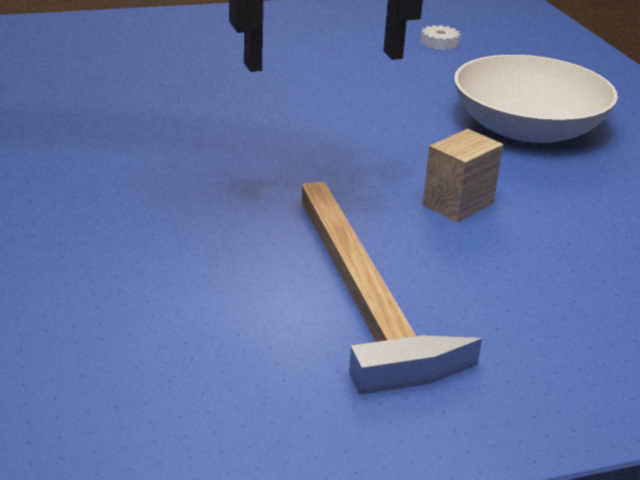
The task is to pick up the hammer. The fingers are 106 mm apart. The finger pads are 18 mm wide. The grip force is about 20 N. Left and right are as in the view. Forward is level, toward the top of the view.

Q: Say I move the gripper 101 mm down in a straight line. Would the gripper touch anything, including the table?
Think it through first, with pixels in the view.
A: Path of the gripper's tip: (324, 61) to (318, 175)
Height above the table: 130 mm to 29 mm
Nothing is in the way.
Answer: No
